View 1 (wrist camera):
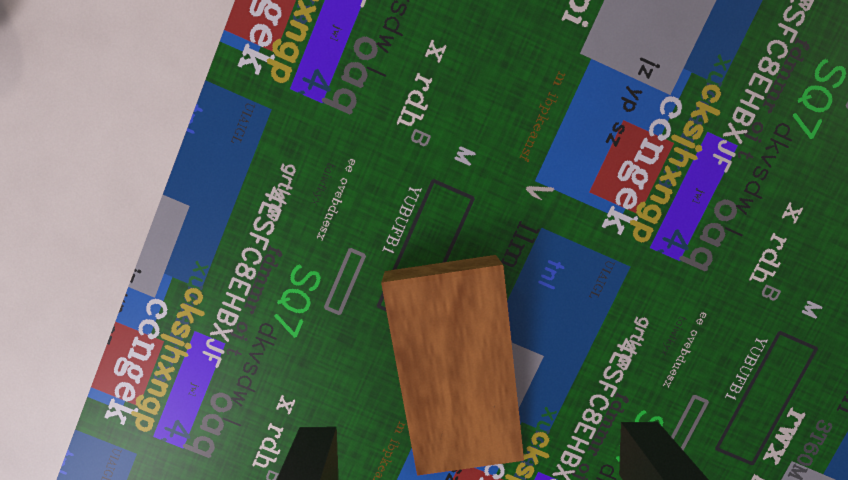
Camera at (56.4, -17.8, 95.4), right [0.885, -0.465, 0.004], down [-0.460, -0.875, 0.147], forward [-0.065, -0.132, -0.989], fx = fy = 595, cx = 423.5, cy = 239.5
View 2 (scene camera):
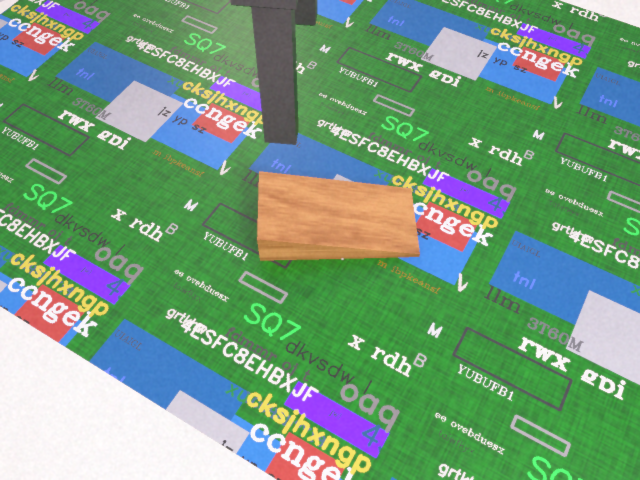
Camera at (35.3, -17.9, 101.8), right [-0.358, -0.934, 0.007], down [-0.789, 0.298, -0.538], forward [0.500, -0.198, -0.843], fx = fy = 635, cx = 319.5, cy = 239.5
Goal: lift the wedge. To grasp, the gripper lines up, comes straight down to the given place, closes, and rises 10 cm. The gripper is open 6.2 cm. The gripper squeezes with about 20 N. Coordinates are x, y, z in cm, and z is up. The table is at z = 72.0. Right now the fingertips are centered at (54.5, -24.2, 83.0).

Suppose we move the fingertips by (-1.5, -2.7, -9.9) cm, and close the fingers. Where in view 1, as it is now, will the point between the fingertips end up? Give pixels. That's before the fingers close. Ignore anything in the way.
(451, 397)

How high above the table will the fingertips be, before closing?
1.1 cm

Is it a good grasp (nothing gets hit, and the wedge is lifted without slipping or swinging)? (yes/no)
no

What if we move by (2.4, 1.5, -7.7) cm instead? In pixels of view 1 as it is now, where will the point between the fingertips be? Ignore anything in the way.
(500, 270)

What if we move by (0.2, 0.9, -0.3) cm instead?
(468, 402)

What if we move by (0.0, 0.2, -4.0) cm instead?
(461, 371)
